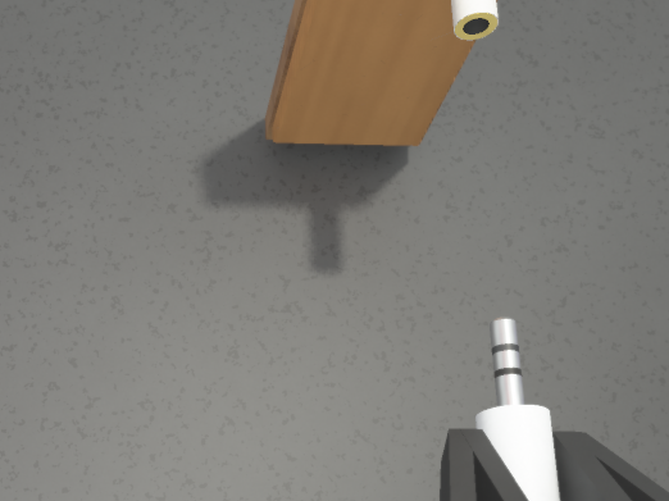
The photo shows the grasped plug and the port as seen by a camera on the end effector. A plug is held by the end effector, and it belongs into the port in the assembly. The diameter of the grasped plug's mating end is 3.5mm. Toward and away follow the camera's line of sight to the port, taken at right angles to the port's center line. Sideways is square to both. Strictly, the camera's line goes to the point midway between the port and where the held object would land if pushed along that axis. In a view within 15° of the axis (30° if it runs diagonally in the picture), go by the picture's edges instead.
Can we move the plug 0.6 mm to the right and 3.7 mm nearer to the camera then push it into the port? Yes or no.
Yes. It's already straight, so go ahead.
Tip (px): (502, 320)
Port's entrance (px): (476, 26)
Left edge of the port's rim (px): (462, 29)
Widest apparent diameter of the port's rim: 27 px
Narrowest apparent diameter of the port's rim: 15 px
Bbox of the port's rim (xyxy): [462, 17, 489, 34]
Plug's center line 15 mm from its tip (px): (512, 422)
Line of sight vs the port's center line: 52.8 degrees
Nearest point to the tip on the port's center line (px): (505, 309)
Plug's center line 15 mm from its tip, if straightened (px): (512, 422)
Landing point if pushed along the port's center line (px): (473, 42)
